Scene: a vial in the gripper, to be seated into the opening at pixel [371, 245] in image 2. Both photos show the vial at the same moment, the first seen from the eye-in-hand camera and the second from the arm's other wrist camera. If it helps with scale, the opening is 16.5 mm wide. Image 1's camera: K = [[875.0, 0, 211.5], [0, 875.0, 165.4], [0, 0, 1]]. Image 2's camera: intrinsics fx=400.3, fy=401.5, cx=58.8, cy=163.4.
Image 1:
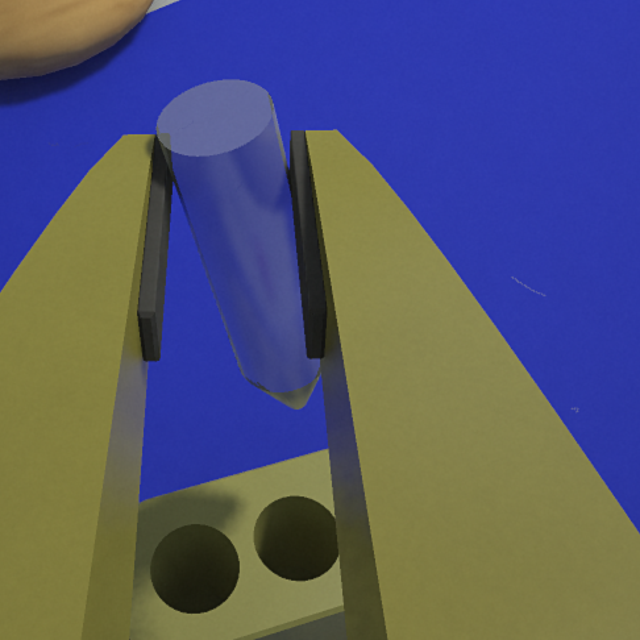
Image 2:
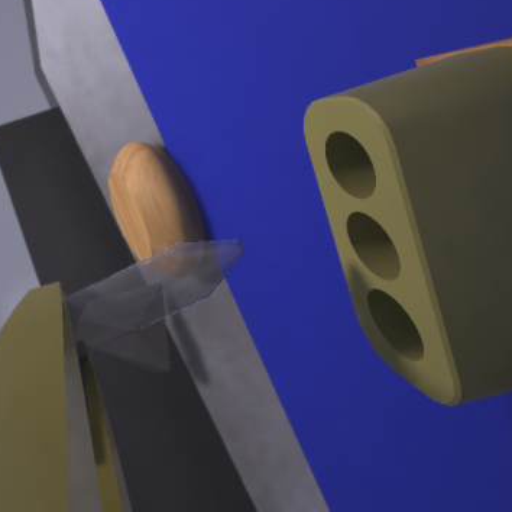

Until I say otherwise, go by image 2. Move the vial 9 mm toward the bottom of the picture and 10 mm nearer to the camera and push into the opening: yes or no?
No. Swing the vial's rear end 9° toward the top of the picture and 7° nearer to the camera, pivoting on its tip. Then make that move, and guide it straight in.
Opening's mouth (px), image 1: (297, 536)
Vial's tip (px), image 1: (296, 399)
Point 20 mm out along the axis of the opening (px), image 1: (300, 481)
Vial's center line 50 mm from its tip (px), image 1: (239, 203)
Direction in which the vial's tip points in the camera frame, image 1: [0.23, 0.74, 0.64]
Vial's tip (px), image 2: (240, 246)
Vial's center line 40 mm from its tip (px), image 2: (109, 309)
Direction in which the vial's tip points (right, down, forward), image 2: [0.87, -0.48, -0.15]
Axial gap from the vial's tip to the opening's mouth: 25 mm
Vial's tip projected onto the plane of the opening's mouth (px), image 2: (333, 218)
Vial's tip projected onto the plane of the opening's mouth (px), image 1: (293, 472)
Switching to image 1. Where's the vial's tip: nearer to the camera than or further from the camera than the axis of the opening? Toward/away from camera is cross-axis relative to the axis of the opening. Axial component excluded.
Further
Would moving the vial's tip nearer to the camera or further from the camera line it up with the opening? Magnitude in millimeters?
Nearer, 13 mm
